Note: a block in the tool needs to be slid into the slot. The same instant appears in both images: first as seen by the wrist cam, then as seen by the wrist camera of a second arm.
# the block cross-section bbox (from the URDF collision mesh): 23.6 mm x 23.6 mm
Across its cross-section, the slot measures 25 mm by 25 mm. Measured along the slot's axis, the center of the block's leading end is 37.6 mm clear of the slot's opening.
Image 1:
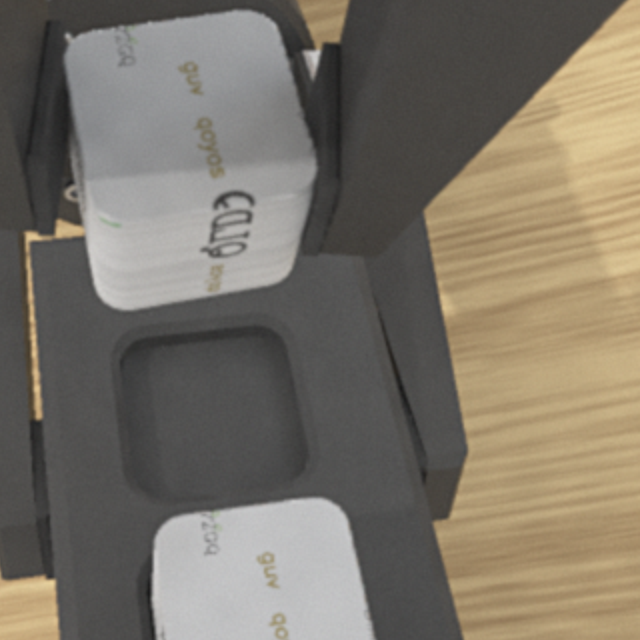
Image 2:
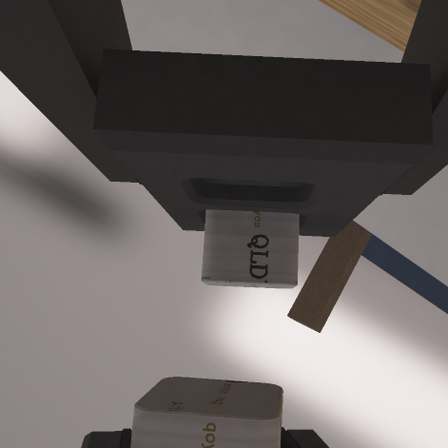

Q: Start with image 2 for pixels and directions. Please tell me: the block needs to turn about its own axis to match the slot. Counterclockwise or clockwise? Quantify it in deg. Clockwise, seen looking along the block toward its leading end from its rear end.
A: clockwise, 4 deg
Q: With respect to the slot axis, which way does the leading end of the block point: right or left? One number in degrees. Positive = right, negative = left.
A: 0
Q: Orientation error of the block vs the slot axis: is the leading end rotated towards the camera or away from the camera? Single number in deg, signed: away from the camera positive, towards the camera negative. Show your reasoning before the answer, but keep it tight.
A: If it were straight, the block would be seen about 98° from end-on
It's seen about 104° from end-on
Its rear end leans 104 - 98 = 6° away from the camera, so its leading end points towards the camera
Answer: -6
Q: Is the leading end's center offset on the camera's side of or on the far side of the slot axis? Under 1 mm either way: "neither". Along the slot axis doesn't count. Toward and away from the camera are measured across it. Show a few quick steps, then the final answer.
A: Image 2: leading end at (214, 394), slot at (252, 195)
Image 1: leading end at (181, 209), slot at (213, 404)
Let g be the gap along the axis, d the offset away from image 2's camera, and s the offset to the right in image 2
s ≈ -5.0 mm
In image 2 it looks 35.1 mm out along the axis: 0.98 g + 0.2 d = 35.1
In image 1 it looks 22.3 mm out along the axis: 0.41 g - 0.88 d + 0.22 s = 22.3
Solving: g = 37.7 mm, d = -9.0 mm
Answer: camera's side
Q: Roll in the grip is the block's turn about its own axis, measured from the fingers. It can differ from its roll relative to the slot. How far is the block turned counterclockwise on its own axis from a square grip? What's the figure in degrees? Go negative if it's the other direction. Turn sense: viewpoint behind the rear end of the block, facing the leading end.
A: 16
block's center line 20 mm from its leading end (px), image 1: (187, 119)
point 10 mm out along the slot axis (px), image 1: (217, 373)
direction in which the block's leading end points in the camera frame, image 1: [-0.06, 0.48, 0.88]
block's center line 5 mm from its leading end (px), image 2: (212, 424)
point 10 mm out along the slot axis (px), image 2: (249, 243)
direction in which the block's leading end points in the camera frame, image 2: [0.06, -0.99, 0.16]
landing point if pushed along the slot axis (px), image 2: (227, 184)
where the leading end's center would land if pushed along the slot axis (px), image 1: (172, 351)
